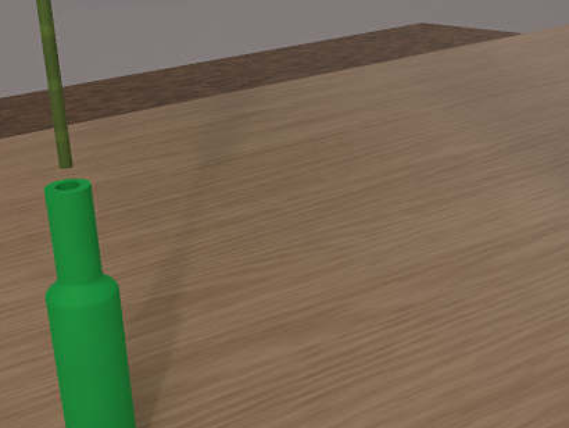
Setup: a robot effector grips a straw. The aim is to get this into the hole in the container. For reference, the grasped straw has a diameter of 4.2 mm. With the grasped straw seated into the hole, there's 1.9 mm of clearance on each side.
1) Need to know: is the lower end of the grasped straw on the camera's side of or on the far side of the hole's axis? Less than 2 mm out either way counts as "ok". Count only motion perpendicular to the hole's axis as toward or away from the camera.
ok
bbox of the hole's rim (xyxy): [54, 181, 80, 190]
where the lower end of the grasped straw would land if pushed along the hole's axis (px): [68, 185]
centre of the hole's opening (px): [67, 186]
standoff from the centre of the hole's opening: 6.2 mm
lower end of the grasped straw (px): [66, 166]
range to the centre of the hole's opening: 25.1 cm
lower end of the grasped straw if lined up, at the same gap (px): [64, 167]
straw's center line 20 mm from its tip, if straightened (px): [57, 103]
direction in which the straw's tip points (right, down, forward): [0.08, 0.94, 0.34]

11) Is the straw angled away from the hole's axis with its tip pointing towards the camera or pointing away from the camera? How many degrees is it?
0°
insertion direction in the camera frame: [0.08, 0.94, 0.34]
